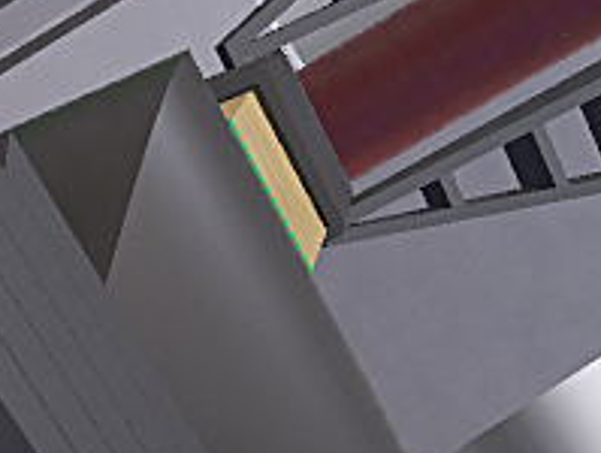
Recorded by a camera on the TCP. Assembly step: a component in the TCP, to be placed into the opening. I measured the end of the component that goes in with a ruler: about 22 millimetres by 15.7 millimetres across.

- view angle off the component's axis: 21.5°
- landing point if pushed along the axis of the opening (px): [242, 178]
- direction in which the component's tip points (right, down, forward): [-0.02, -0.41, 0.91]
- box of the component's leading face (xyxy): [155, 93, 323, 265]
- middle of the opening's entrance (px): [242, 178]
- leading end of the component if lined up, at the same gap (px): [240, 182]
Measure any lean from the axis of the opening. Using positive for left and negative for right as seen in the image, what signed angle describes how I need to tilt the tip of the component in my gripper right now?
4.6°
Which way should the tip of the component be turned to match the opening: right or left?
Left
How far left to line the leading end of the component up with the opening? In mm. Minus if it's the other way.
0.0
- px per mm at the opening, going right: 7.2
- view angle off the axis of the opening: 12.4°
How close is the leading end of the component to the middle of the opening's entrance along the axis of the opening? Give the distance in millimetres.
Unclear when looking along the axis: roughly 0 to 14 mm. A side view would help.
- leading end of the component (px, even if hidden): [240, 181]
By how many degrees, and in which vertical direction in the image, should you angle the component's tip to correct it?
7.6° down
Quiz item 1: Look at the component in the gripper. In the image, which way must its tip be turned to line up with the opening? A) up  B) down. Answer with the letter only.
B
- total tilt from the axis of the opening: 9.0°
